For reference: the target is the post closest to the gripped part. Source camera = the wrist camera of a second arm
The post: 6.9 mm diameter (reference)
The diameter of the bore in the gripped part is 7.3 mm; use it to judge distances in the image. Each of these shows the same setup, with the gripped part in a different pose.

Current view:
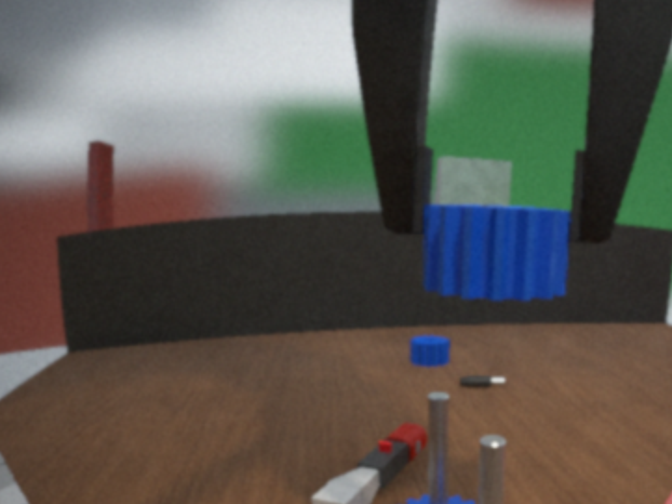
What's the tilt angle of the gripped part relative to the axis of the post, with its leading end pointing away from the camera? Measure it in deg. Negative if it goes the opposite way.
2
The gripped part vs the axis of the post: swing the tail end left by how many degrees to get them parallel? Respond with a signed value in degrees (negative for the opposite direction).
0
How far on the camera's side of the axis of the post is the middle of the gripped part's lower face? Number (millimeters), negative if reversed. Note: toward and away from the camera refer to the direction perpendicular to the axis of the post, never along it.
-0.3
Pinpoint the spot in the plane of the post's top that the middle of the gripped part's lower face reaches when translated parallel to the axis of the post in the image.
[488, 438]

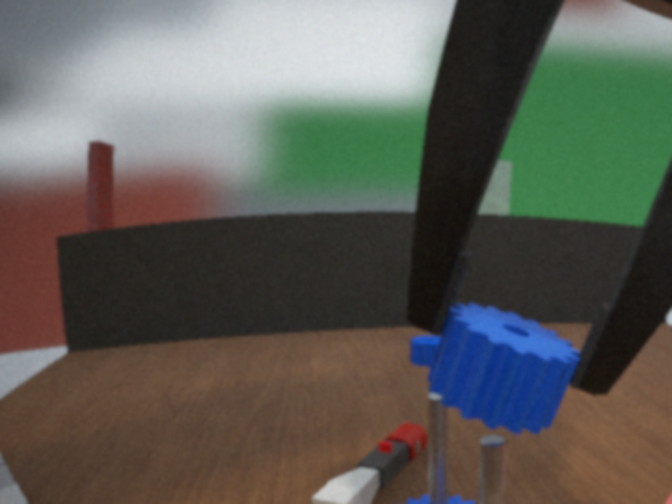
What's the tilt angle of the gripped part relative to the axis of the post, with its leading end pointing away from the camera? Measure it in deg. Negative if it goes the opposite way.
4
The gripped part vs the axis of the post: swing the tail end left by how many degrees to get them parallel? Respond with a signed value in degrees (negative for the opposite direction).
17
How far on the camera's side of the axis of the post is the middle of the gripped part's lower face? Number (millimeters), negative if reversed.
-2.6
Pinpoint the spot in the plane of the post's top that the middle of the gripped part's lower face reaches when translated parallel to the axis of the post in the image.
[488, 435]

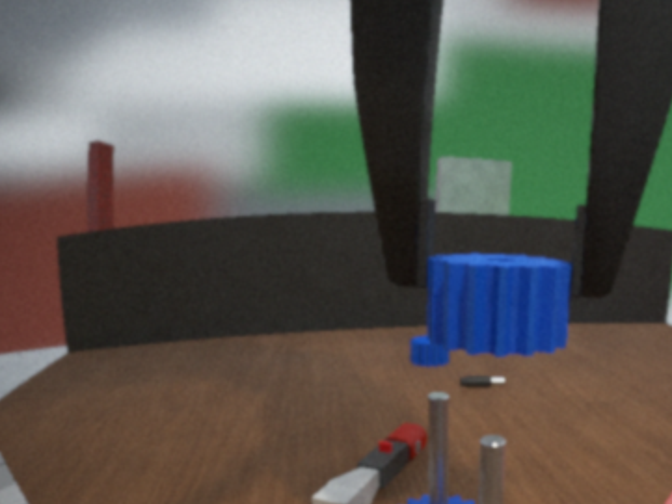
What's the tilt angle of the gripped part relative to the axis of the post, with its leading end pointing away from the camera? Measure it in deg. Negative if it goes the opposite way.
1
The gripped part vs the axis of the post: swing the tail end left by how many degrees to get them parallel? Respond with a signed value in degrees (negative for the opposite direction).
0
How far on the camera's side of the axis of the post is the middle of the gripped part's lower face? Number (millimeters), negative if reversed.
0.0
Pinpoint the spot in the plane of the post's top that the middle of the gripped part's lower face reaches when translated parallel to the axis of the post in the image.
[493, 439]

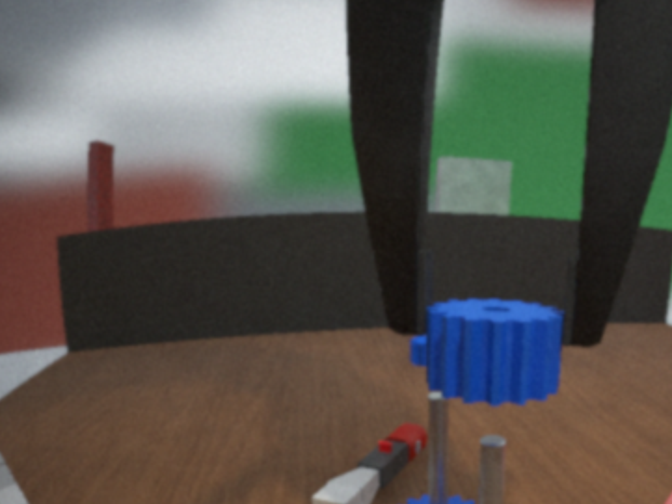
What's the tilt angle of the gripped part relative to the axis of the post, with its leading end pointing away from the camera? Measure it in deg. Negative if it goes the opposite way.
0
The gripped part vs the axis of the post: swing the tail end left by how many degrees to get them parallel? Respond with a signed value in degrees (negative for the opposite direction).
0
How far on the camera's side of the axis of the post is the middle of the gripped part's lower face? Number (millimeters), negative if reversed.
-3.8
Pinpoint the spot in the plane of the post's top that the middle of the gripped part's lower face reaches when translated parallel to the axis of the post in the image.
[490, 433]
